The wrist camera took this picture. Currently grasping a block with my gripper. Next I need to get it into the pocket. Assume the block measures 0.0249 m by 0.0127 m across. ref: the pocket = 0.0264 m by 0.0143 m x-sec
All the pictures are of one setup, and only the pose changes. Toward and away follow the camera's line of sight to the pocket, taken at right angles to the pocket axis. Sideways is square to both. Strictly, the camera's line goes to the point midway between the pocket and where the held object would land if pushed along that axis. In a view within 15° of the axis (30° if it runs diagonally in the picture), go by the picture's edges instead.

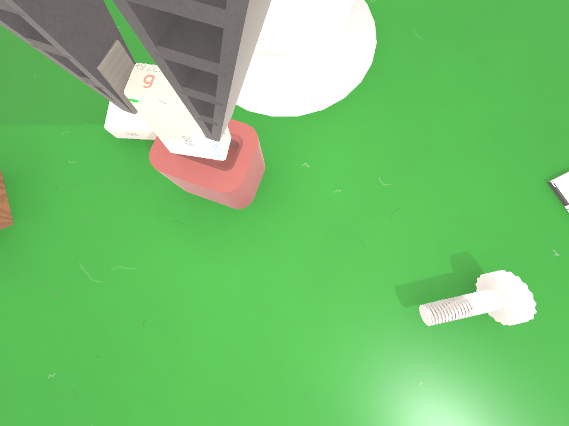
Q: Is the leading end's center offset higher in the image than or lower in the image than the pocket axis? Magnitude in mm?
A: 2.4 mm lower
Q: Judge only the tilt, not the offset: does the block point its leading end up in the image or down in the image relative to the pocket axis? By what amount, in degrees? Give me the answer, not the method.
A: 5° down
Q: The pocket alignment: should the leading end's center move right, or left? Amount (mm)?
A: 1.0 mm right
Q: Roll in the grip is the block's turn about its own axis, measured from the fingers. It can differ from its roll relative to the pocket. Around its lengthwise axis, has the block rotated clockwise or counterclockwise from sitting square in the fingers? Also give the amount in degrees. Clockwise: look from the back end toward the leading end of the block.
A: 10° counterclockwise

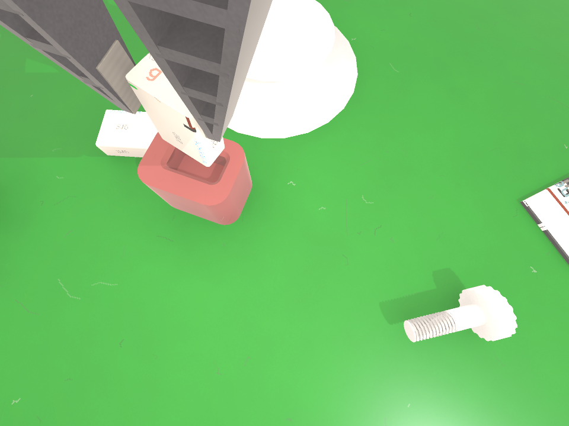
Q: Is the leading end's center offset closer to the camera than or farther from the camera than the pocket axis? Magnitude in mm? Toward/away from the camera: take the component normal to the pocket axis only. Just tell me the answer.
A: 0.7 mm farther
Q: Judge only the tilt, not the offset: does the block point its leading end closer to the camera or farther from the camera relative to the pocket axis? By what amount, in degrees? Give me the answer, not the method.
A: 5° farther
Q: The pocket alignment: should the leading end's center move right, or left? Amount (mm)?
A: 3.5 mm left
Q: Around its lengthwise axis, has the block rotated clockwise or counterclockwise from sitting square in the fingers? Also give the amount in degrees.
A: 12° clockwise

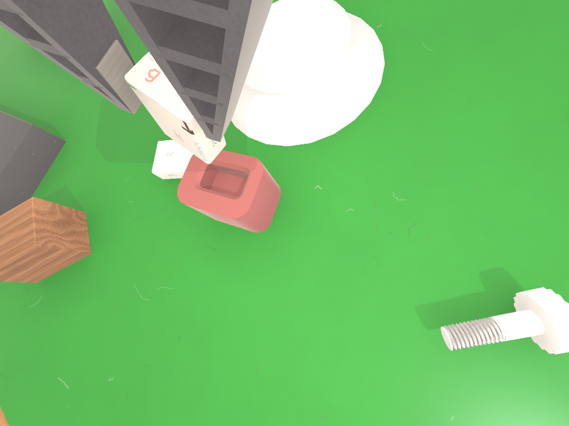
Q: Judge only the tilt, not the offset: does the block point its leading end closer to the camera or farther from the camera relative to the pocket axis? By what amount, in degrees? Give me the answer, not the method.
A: 19° farther
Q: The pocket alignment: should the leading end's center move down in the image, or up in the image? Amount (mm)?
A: 6.2 mm down
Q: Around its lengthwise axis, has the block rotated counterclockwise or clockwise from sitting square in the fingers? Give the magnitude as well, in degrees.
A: 15° clockwise

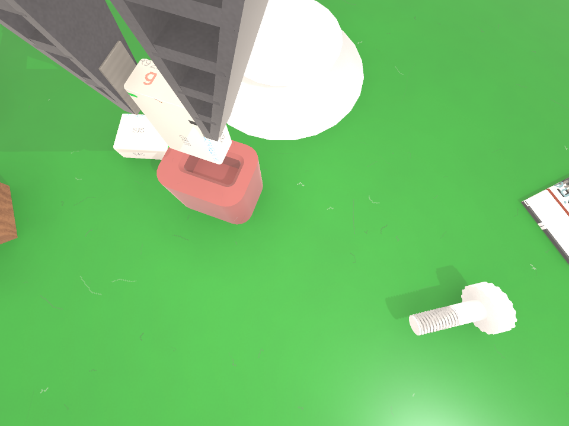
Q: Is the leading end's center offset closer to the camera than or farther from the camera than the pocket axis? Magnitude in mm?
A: 0.0 mm
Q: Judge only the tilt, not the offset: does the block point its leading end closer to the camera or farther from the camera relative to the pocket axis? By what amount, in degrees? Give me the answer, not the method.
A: 0°
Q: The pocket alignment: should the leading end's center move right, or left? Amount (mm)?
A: 0.0 mm
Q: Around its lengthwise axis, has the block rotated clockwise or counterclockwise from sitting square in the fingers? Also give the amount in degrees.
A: 0°

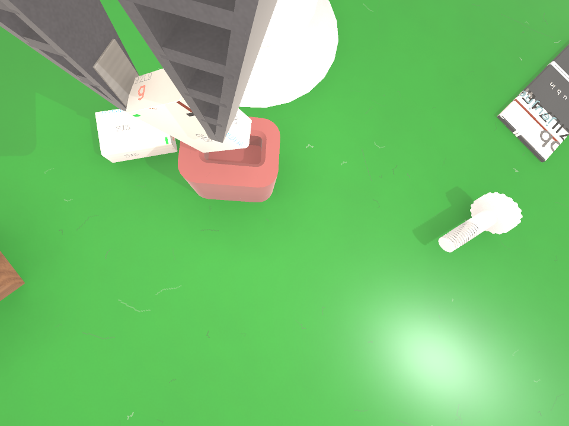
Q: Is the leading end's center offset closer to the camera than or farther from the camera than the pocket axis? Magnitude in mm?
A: 0.2 mm closer
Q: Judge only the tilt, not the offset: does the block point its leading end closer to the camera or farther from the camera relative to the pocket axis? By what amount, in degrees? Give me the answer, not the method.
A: 9° closer
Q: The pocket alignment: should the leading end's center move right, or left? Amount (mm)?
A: 2.4 mm right
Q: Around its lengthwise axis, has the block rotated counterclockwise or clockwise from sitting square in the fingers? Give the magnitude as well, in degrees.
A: 16° counterclockwise

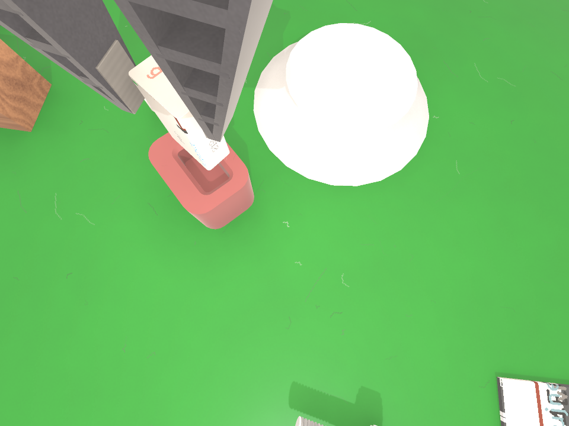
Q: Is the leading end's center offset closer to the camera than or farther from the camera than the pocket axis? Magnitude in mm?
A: 1.1 mm farther
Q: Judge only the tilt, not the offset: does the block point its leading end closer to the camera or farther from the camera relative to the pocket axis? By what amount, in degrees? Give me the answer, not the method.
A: 2° closer
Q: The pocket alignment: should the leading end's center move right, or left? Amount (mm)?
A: 3.7 mm left
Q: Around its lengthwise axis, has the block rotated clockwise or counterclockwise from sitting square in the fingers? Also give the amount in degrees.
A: 24° clockwise

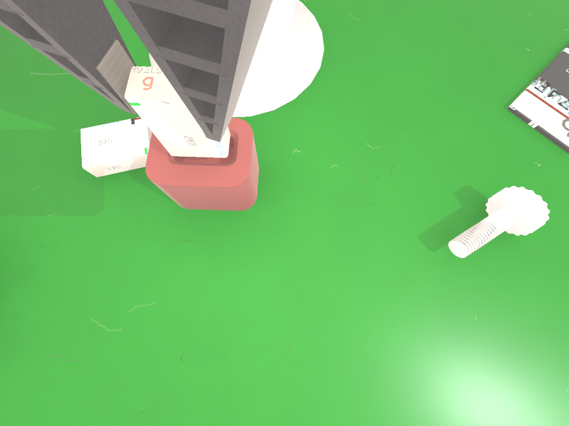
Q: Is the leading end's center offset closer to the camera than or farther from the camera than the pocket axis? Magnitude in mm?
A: 0.5 mm closer
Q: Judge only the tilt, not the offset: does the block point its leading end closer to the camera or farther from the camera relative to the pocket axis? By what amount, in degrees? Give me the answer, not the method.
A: 0°
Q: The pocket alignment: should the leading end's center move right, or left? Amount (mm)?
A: 0.5 mm right
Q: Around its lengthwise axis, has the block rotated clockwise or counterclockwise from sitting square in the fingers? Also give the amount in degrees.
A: 18° counterclockwise

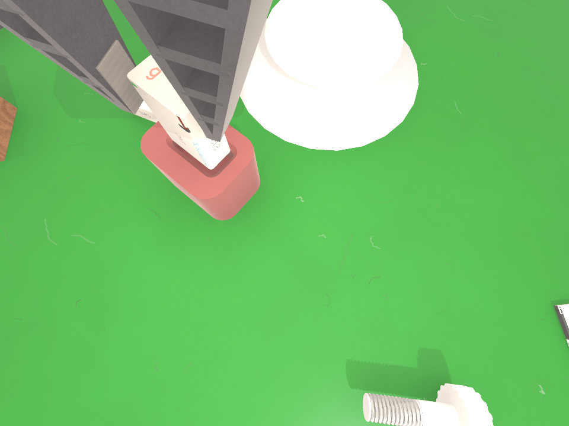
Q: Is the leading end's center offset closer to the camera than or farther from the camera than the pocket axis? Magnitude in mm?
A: 0.0 mm
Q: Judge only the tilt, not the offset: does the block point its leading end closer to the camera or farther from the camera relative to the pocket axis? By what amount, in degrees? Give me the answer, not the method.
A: 0°
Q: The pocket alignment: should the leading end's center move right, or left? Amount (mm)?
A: 0.1 mm left
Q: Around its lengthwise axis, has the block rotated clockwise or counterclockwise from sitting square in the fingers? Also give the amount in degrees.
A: 19° clockwise
